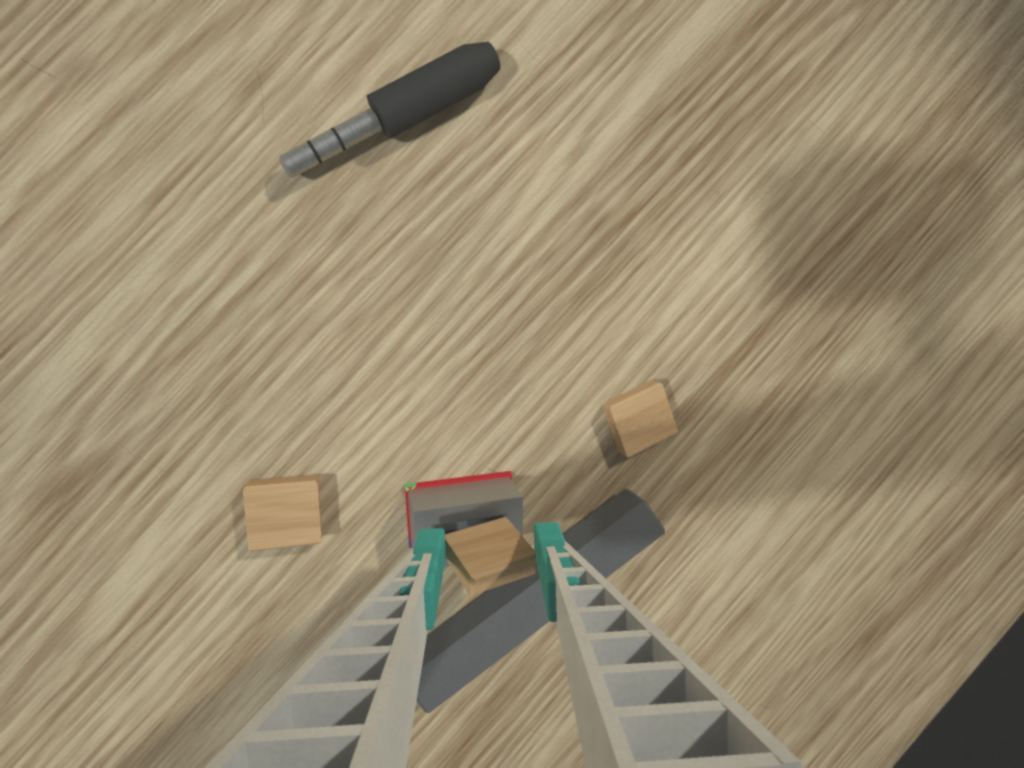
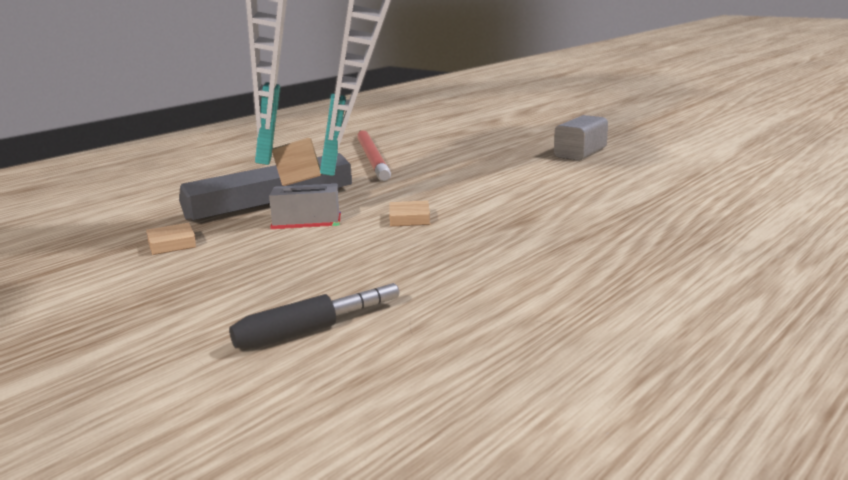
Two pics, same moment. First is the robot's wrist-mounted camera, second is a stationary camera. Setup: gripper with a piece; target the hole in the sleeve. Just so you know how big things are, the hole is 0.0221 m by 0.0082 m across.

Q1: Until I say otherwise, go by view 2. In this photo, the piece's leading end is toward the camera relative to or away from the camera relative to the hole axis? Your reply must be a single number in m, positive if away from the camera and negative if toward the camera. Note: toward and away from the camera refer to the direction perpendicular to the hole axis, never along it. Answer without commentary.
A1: -0.003
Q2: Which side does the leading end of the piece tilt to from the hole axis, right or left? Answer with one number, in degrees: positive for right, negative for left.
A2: 12
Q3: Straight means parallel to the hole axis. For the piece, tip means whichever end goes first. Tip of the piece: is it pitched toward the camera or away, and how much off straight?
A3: Toward, 11°
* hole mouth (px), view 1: [470, 533]
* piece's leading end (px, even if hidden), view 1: [473, 533]
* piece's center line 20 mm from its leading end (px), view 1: [504, 574]
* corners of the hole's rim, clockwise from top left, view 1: [434, 527], [504, 516], [504, 540], [436, 550]
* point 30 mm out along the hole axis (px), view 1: [493, 587]
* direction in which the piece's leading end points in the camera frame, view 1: [-0.48, -0.39, 0.78]
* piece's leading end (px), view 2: [302, 180]
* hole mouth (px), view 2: [304, 189]
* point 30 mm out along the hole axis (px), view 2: [299, 133]
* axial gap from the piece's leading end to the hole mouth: 0.005 m
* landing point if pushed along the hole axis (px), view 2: [303, 190]
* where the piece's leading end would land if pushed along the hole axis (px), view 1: [470, 525]
